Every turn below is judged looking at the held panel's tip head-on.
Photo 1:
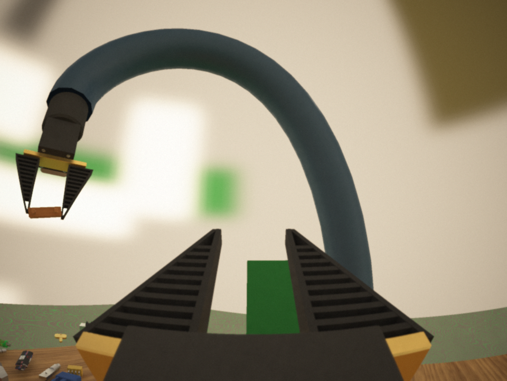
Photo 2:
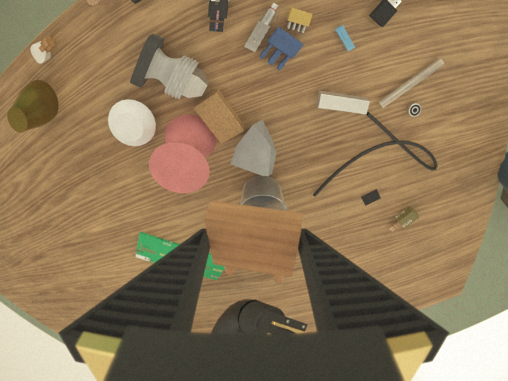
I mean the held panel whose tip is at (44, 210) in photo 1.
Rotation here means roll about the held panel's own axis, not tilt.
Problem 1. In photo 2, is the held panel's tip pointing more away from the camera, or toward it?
Away
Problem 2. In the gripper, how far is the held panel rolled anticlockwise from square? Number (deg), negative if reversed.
11
